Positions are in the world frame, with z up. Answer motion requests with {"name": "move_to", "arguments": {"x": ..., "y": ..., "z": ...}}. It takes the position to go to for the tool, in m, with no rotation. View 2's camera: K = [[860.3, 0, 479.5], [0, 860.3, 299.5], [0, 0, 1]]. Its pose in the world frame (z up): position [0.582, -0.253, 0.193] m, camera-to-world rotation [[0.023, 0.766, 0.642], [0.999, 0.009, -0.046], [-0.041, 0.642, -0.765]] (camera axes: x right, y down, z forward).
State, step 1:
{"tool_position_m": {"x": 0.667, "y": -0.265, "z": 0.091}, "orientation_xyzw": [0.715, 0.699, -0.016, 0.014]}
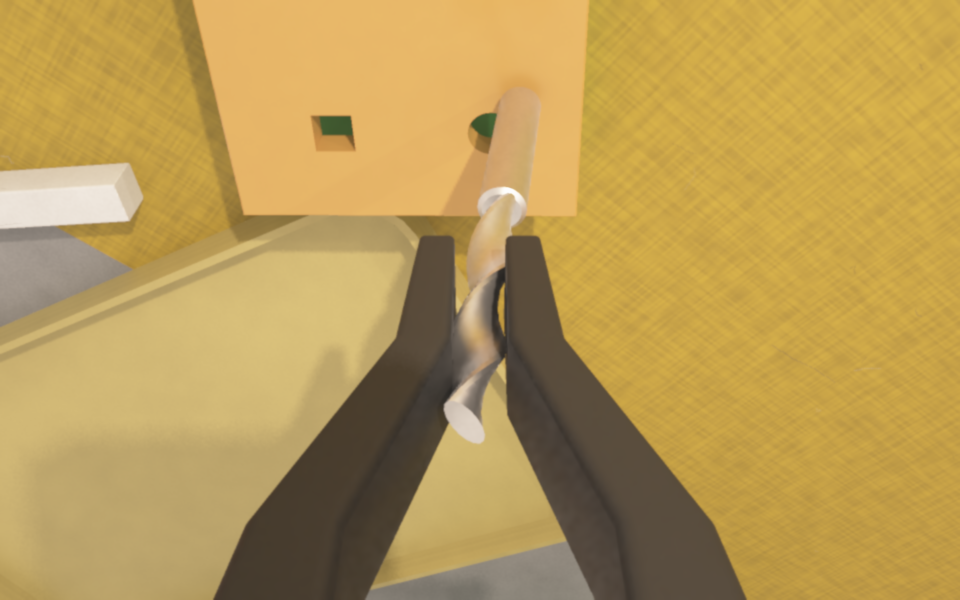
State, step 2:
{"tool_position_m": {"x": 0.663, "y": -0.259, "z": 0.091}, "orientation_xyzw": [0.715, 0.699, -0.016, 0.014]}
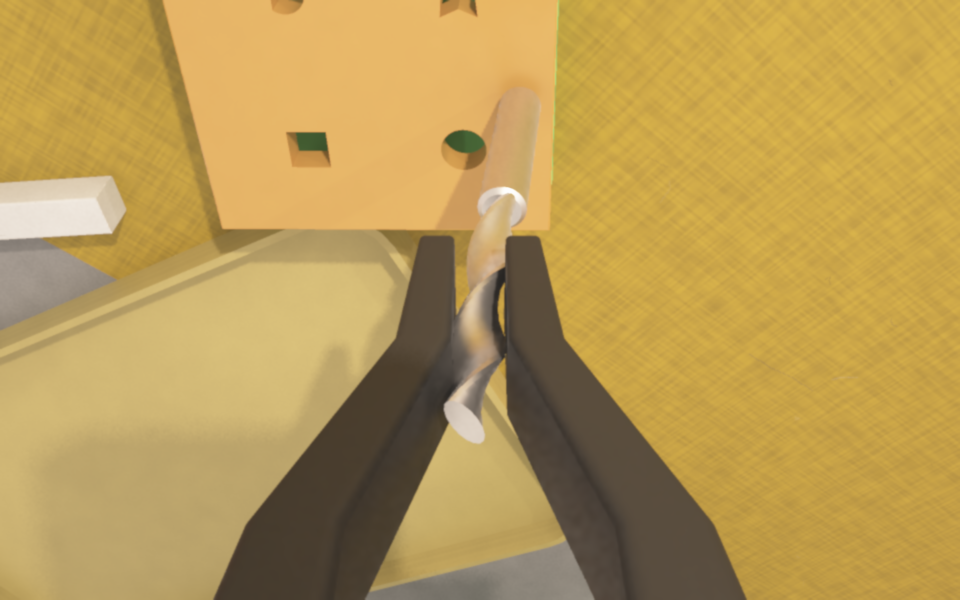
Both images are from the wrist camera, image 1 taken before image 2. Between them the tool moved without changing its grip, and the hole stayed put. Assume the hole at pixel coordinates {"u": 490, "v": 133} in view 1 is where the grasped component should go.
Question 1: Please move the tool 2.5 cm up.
{"name": "move_to", "arguments": {"x": 0.663, "y": -0.259, "z": 0.116}}

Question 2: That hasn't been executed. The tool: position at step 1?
{"x": 0.667, "y": -0.265, "z": 0.091}
